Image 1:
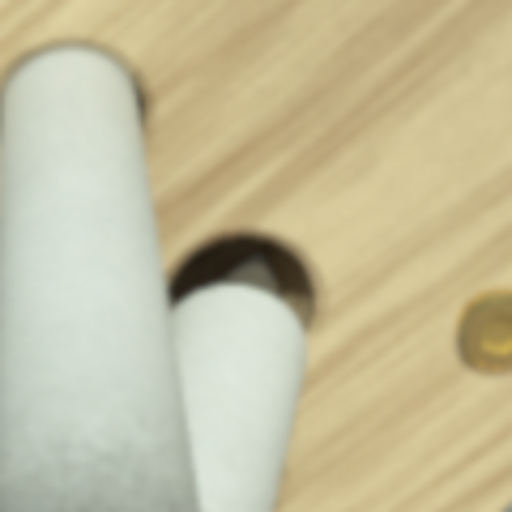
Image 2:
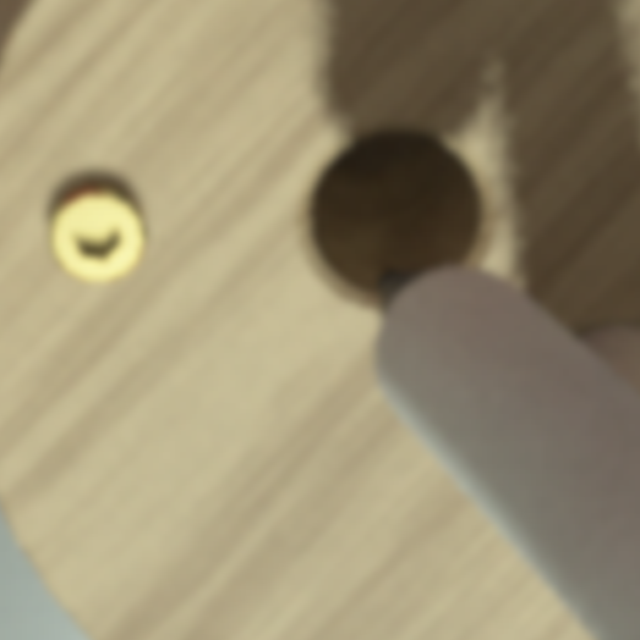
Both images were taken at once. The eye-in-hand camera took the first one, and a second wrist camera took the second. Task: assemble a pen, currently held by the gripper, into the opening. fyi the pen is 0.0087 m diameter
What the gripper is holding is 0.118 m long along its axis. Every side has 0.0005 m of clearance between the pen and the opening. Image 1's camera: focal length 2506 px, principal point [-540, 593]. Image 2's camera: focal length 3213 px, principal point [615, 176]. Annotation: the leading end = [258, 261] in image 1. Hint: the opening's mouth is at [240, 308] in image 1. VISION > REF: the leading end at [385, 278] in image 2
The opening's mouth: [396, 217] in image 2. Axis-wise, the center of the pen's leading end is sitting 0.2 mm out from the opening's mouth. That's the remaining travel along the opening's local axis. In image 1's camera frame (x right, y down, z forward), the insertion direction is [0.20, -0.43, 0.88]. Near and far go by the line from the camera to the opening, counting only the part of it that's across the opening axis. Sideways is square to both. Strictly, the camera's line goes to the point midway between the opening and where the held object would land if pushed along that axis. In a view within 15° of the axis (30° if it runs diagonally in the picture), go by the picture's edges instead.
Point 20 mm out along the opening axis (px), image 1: [266, 421]
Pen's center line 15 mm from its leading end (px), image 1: [231, 354]
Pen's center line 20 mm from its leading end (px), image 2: [485, 378]
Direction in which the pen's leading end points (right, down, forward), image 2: [-0.31, -0.21, 0.93]
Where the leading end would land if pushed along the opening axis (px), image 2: [385, 277]
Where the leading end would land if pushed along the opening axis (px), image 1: [258, 259]

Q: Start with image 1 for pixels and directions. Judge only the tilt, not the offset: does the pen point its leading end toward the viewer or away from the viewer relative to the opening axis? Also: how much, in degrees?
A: 1° toward

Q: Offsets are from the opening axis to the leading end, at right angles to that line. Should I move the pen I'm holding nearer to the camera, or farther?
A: I should move it farther.

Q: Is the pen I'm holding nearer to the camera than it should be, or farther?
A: It's nearer than it should be.

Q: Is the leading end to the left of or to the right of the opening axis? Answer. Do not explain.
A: Right

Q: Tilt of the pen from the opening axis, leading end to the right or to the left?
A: Right

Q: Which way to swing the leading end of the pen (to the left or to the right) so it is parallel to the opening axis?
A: Left

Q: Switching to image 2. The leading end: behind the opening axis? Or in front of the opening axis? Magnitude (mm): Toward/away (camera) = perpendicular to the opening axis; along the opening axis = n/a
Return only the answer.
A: 3.2 mm behind

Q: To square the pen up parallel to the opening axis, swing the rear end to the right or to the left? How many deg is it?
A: 11° left
